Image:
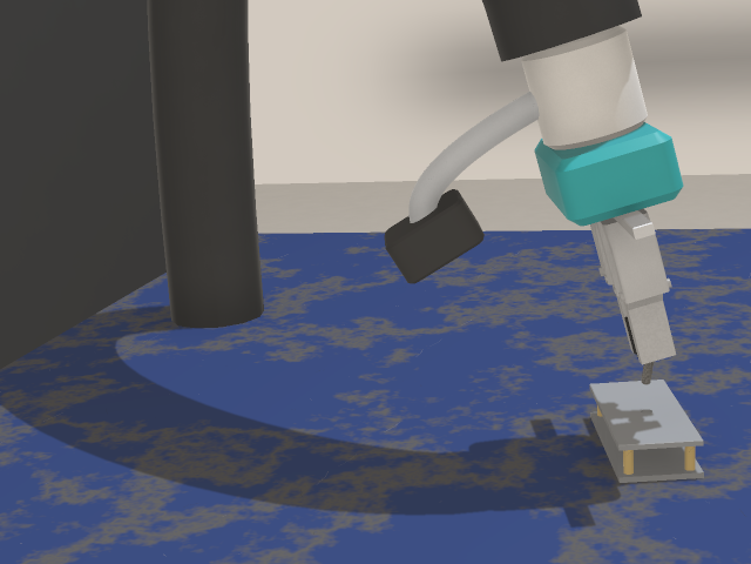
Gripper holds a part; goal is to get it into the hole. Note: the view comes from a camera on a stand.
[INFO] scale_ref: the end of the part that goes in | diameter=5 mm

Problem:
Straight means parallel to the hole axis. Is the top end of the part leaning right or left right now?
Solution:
Right
